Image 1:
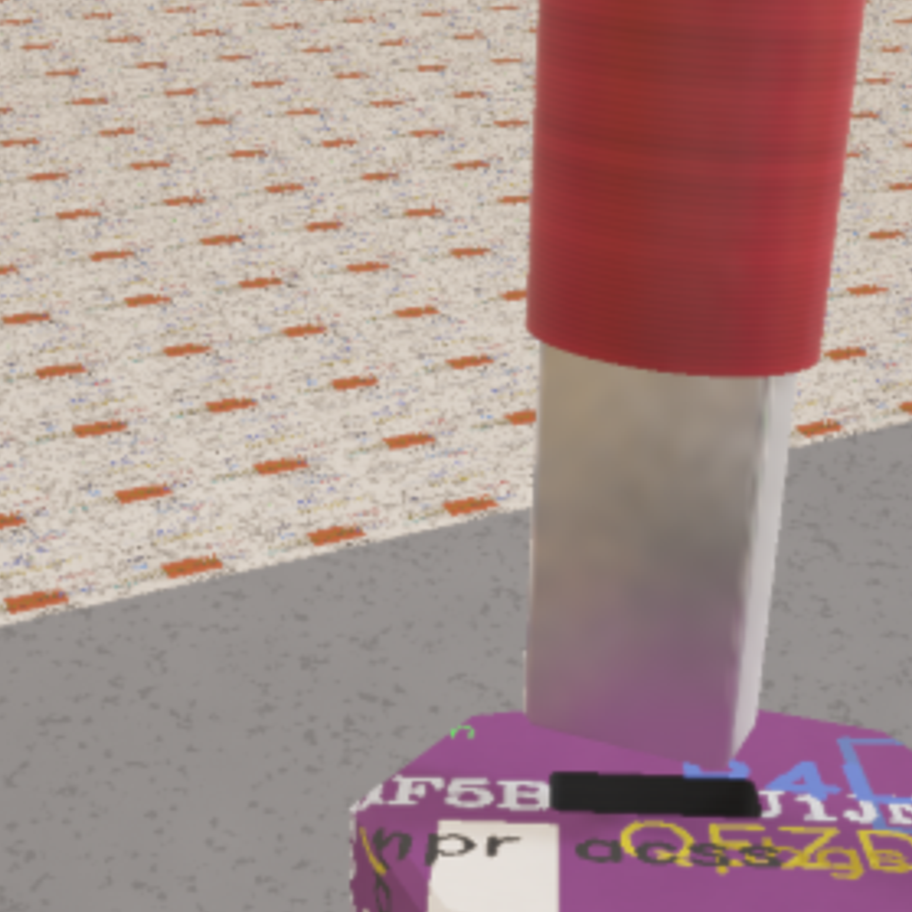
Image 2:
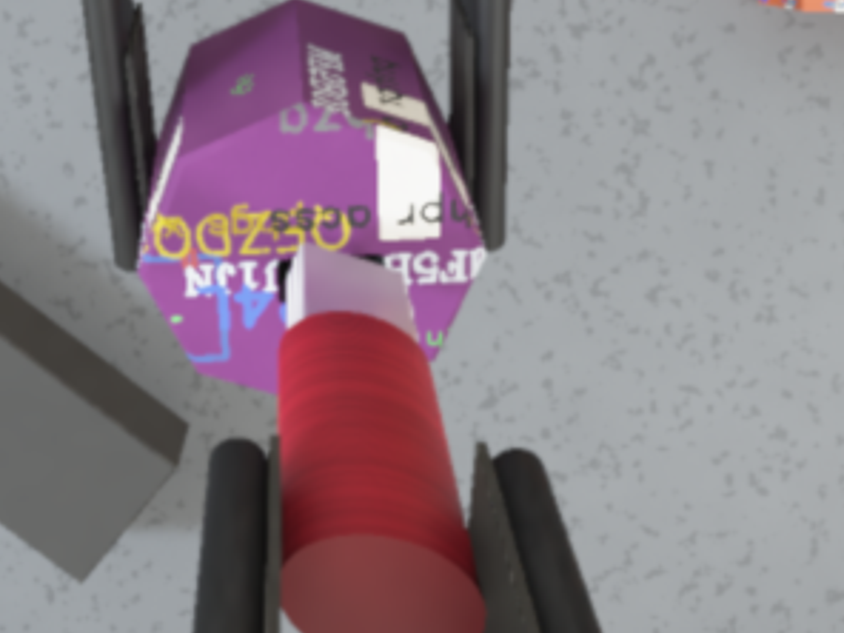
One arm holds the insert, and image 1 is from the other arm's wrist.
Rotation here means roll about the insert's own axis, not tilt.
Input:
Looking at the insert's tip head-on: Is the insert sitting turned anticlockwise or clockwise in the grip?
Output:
Anticlockwise
